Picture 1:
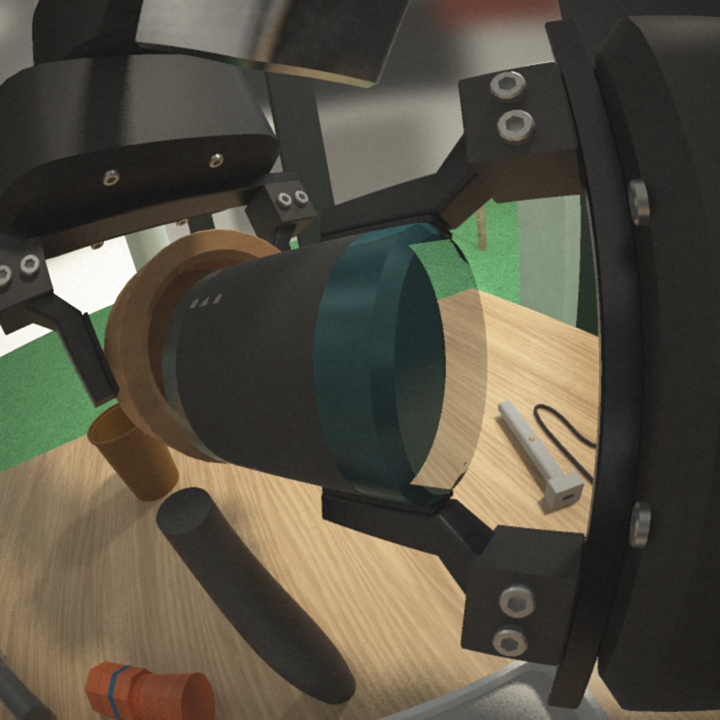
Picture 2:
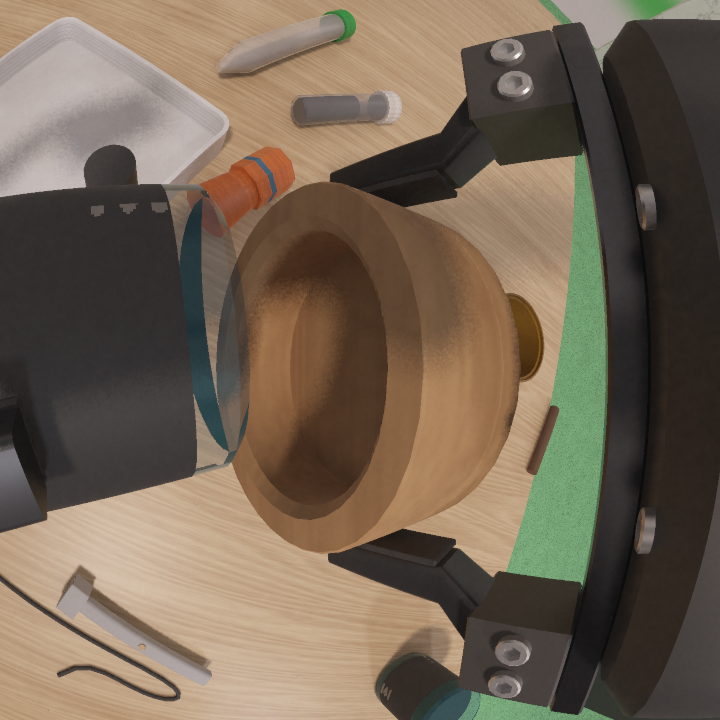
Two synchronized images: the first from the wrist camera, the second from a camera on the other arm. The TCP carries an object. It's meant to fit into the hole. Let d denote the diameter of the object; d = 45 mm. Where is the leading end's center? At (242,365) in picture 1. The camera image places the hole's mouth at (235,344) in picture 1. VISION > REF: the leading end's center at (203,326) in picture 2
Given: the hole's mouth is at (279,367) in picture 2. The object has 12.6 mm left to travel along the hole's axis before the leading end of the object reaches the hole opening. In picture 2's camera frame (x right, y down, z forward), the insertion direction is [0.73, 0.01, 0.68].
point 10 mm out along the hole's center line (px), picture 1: (254,342)
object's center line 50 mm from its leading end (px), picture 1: (453,364)
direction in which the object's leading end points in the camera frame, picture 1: [-0.86, 0.00, 0.52]
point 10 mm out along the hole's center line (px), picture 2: (224,367)
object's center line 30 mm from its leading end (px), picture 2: (22,354)
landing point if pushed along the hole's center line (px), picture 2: (270,330)
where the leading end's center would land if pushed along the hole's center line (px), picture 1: (219,365)
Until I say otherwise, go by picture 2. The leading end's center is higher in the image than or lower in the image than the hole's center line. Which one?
higher
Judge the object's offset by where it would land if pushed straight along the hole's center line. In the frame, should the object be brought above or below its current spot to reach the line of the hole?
Below
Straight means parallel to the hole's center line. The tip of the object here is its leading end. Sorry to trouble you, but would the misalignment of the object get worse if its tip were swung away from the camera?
No
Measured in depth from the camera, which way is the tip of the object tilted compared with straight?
Toward the camera
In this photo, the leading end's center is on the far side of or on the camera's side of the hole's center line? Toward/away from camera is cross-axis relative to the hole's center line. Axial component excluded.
far side
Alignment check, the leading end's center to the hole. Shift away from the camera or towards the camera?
towards
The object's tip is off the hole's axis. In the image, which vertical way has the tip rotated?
Up
